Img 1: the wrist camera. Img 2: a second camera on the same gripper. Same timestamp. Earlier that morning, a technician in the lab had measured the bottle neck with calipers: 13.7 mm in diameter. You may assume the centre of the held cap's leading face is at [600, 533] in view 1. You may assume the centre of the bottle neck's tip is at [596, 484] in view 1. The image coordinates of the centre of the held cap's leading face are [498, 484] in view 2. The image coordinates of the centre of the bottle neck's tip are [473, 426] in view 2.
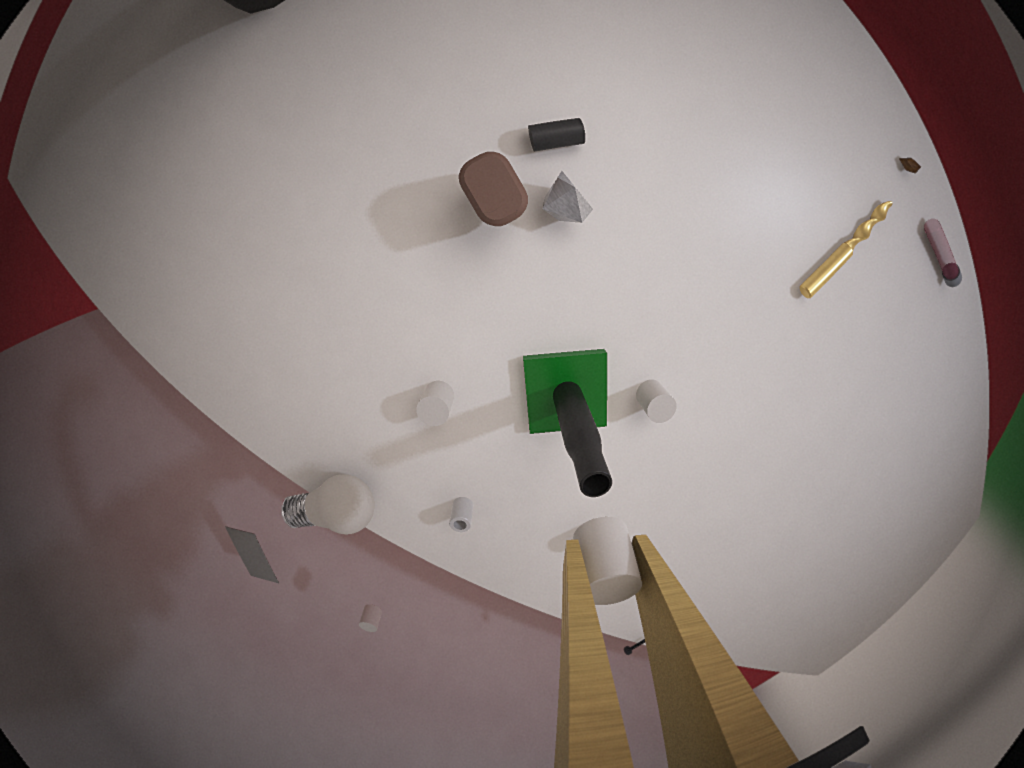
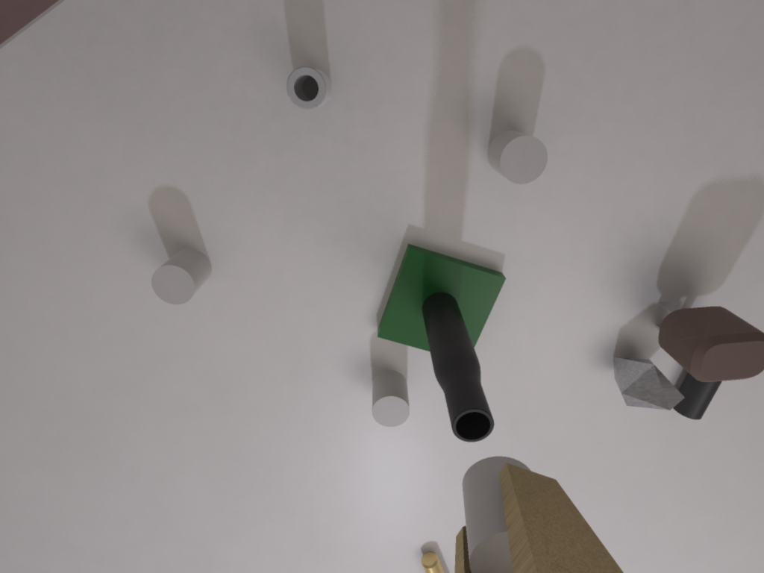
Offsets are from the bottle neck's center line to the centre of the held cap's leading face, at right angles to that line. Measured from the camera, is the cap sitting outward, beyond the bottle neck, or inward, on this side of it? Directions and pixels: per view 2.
Inward
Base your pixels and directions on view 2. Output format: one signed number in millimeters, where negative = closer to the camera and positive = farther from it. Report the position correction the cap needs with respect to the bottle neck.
3.0
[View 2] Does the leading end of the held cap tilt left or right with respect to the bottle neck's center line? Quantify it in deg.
right, 5°
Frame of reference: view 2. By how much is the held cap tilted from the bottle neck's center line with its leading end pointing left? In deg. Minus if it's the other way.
-5
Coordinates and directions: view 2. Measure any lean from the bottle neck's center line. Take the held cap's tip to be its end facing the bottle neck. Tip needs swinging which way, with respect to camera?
Toward the camera.
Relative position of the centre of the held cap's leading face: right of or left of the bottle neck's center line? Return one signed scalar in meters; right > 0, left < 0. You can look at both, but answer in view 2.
0.0023
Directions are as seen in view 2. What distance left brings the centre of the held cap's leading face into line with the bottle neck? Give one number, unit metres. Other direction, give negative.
0.0023
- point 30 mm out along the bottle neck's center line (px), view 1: [612, 537]
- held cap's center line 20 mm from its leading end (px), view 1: [610, 581]
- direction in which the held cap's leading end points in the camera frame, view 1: [0.00, -0.49, 0.87]
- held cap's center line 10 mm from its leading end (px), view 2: [504, 514]
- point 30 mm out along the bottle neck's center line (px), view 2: [494, 501]
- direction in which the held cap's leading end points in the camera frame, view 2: [0.09, -0.35, 0.93]
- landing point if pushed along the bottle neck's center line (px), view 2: [477, 417]
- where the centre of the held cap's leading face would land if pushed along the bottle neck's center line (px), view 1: [587, 485]
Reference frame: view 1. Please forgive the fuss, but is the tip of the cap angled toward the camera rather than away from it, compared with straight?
Yes
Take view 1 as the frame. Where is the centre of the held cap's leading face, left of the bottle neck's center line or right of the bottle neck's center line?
left
